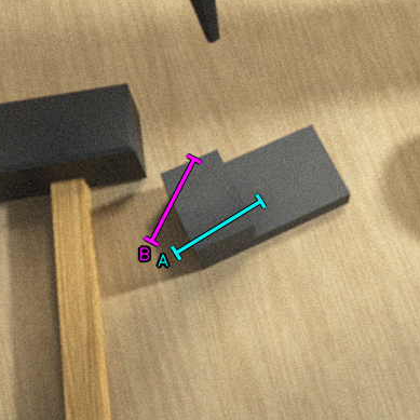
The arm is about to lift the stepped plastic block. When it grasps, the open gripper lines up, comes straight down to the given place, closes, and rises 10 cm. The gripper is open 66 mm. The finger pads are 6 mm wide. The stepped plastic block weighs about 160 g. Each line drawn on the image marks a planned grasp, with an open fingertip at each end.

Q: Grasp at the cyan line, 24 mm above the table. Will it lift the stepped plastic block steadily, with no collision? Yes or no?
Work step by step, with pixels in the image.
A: Open fingertips: [176, 253] and [260, 201]
Way in: clear.
The fingers overlap it by 19 mm from their tips.
Width at the pads: 41 mm
Once gripped, the pads press on it about 5° from head-on.
Weight: about 160 g
Center of mass: [241, 199], 29 mm horizontally from the middle of where it's gripped
The pads can hold that.
Answer: Yes
